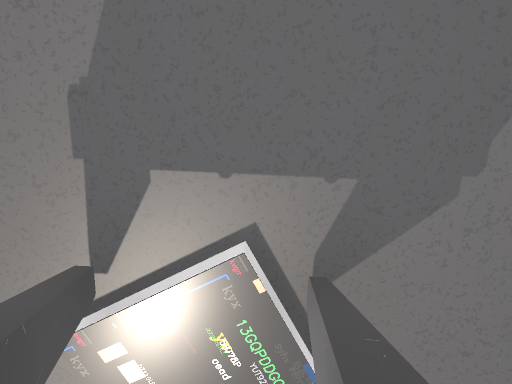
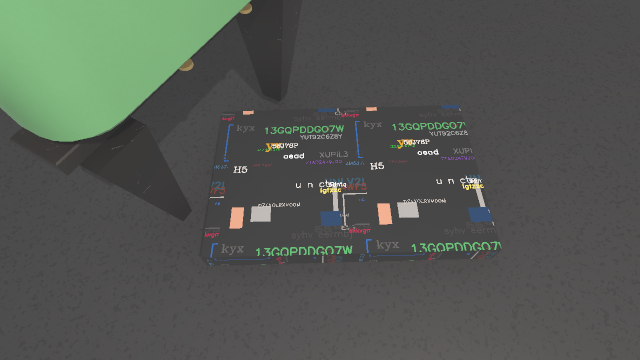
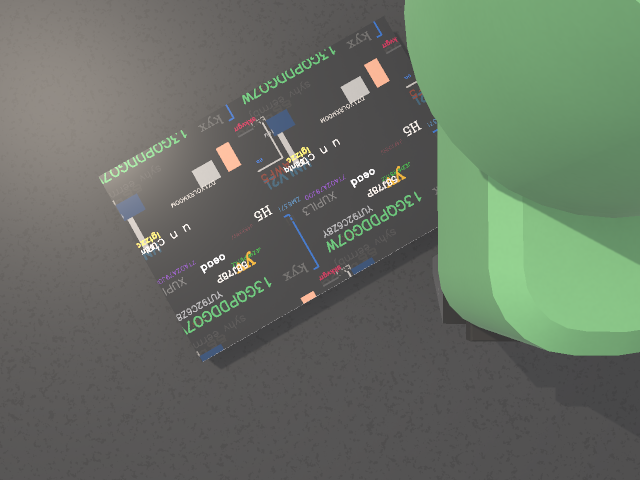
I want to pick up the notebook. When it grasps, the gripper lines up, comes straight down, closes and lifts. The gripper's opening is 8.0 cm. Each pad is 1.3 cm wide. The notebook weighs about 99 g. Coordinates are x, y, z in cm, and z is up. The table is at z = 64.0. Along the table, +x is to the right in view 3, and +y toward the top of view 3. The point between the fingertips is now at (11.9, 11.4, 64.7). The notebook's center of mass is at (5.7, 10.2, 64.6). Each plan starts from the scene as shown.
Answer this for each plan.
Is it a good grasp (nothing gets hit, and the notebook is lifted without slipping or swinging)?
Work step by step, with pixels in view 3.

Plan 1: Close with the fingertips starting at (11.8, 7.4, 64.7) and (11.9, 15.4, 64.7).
Open fingertips: (448, 257) and (446, 61)
Their height above the table: 0.7 cm
Way in: clear.
The fingers overlap it by 0.4 cm from their tips.
They meet a corner or a slope.
That's too steep for friction to hold.
Answer: No

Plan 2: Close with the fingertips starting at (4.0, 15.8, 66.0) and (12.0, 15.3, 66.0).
Open fingertips: (251, 40) and (457, 53)
Their height above the table: 2.0 cm
Way in: clear.
Between the pads: nothing. They close 0.9 cm short of it.
Answer: No
